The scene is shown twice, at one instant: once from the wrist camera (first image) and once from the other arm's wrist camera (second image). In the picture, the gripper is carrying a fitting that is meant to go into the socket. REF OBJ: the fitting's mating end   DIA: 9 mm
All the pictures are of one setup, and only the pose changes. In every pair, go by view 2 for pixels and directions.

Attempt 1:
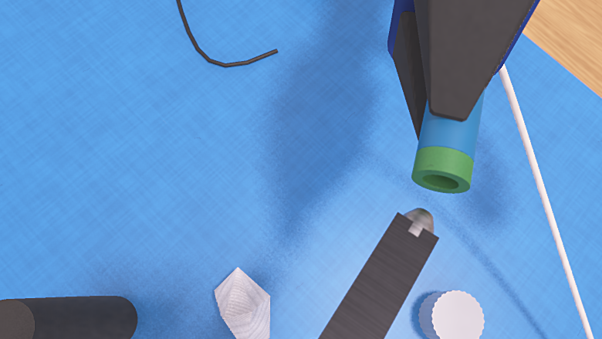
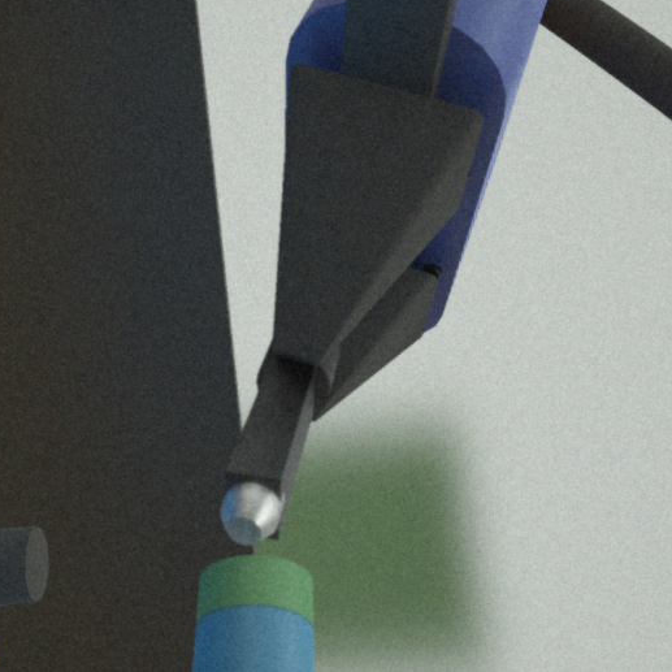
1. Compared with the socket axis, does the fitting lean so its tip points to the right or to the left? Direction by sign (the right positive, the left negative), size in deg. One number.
-11.1

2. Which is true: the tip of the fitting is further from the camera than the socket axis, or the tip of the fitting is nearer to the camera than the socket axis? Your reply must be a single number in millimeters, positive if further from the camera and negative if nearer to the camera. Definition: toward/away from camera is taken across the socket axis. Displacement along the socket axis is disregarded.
2.4

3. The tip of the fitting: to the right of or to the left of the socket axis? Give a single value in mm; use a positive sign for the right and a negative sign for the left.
-2.0

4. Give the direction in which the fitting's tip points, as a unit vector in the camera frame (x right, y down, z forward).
[-0.19, 0.45, -0.87]

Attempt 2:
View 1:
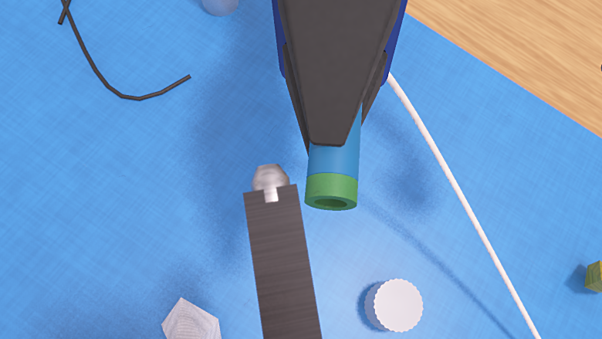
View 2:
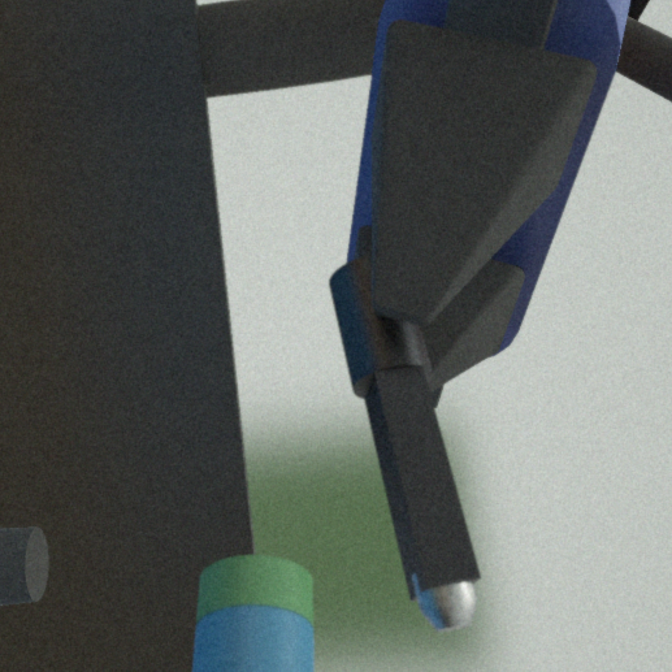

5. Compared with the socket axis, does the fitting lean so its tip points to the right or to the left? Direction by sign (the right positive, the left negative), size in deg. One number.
8.2

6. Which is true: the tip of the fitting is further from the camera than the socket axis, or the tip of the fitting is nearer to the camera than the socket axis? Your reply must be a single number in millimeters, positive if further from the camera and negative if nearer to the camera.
19.6

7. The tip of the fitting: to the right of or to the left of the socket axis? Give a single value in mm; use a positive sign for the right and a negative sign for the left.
28.1

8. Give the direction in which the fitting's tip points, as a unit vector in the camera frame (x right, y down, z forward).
[0.16, 0.87, -0.48]

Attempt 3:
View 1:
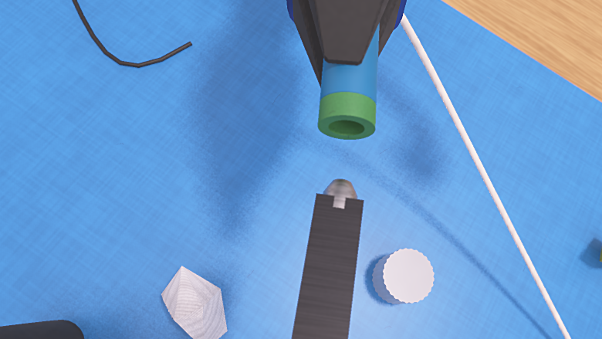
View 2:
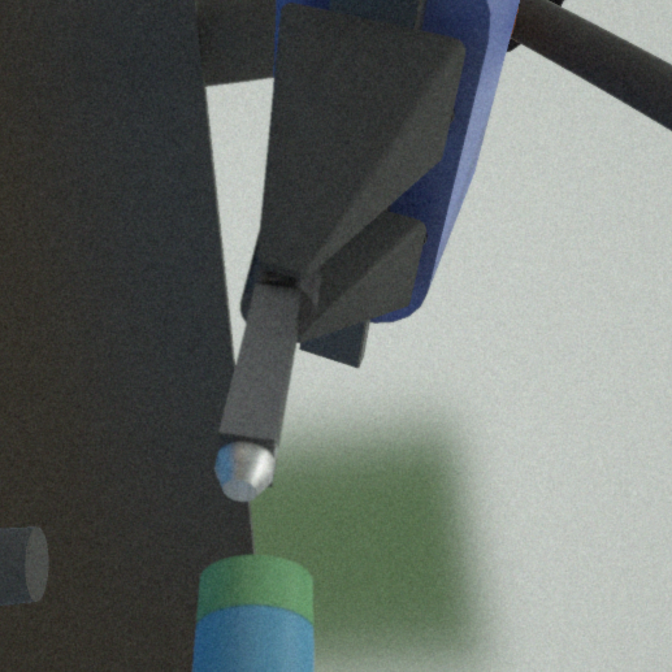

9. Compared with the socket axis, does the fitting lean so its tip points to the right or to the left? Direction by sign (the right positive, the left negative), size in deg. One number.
-7.3

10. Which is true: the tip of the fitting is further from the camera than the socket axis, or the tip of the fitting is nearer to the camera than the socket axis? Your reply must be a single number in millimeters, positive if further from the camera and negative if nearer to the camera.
0.2

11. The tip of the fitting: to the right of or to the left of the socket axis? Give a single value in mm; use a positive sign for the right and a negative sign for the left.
-2.9

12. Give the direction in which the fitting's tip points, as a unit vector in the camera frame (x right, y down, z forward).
[-0.13, 0.66, -0.74]
